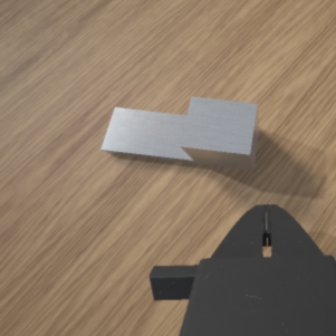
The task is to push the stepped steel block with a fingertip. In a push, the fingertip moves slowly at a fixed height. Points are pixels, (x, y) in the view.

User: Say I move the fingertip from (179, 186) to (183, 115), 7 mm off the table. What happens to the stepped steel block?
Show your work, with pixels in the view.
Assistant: In the view, it goes mostly up.
The center of mass is at (204, 136). Projected to the push's height, it's at (207, 140).
The push's line passes left of the center of mass.
Pushing up, left of the center of mass, turns it clockwise.
Answer: It slides, and turns clockwise by about 40° (seen from above).
